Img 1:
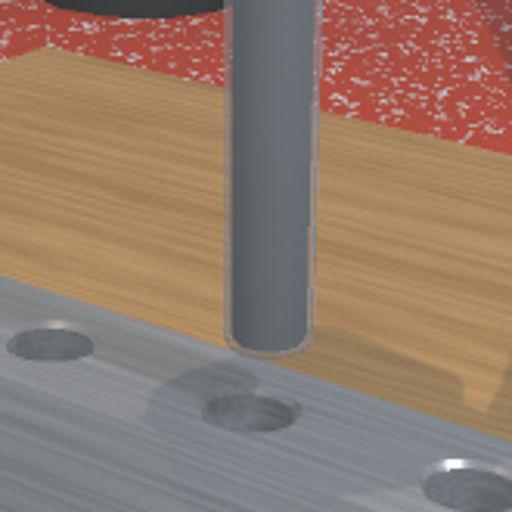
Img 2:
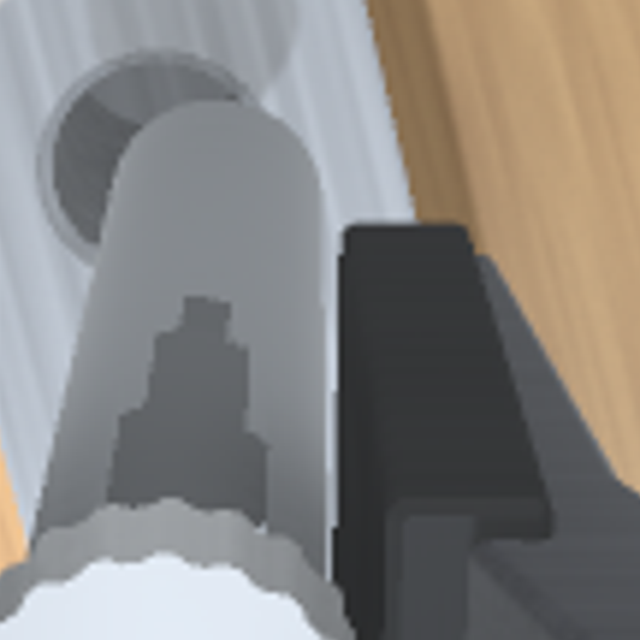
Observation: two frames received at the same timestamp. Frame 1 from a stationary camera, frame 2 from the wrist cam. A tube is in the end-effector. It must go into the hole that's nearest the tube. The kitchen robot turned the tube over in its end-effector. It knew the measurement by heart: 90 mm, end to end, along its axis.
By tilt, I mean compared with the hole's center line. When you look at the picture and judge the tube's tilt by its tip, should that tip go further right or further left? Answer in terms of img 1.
The tip should go further left.

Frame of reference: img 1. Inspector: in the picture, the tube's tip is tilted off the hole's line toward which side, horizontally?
Right

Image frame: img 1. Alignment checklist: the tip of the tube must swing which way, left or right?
left

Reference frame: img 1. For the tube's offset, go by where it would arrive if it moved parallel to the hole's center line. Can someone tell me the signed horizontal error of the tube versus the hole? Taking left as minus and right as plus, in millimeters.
+2 mm

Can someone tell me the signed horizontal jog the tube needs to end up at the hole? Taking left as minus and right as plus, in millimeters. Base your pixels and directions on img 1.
-2 mm

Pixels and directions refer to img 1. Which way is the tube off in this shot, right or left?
It's off to the right.

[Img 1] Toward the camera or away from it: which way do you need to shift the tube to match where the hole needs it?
Toward
